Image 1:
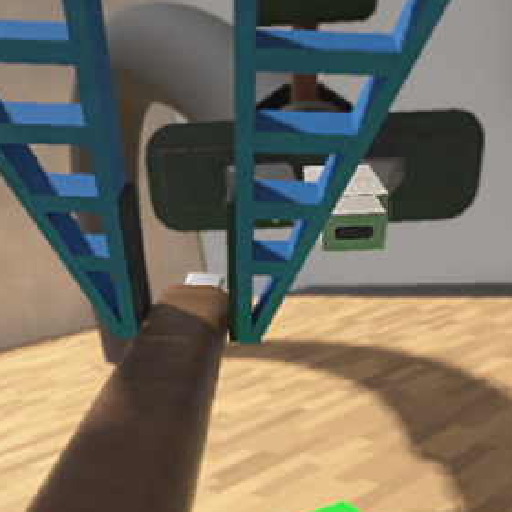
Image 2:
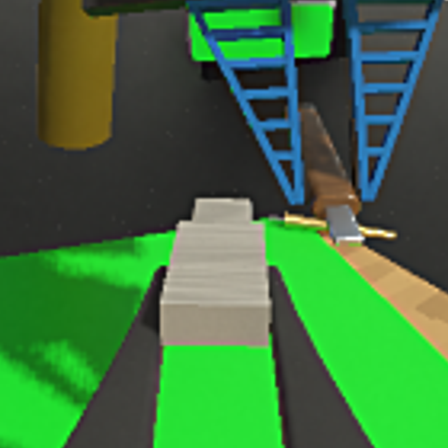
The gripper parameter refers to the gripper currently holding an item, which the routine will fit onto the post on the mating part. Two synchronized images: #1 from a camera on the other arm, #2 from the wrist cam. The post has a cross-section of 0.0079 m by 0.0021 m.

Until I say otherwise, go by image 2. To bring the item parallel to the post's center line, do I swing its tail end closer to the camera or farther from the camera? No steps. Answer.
Farther
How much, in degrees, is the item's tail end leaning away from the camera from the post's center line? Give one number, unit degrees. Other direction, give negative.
-5
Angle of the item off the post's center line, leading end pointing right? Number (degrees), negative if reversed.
+1
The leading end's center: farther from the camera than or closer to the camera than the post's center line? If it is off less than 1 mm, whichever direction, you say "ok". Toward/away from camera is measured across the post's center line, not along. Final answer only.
Closer
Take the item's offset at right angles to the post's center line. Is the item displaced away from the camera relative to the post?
No
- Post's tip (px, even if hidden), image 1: (206, 278)
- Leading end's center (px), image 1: (354, 232)
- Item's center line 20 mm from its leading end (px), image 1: (346, 211)
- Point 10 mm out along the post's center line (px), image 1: (210, 268)
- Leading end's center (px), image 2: (222, 213)
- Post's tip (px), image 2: (348, 242)
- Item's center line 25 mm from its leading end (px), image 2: (220, 248)
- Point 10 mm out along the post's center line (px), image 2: (355, 259)
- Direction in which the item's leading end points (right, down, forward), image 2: [0.02, -0.43, 0.90]
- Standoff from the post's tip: 0.6 mm
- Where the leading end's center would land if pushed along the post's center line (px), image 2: (222, 212)
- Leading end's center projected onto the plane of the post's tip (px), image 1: (354, 233)
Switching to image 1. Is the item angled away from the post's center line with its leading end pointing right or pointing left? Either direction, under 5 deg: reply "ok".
ok
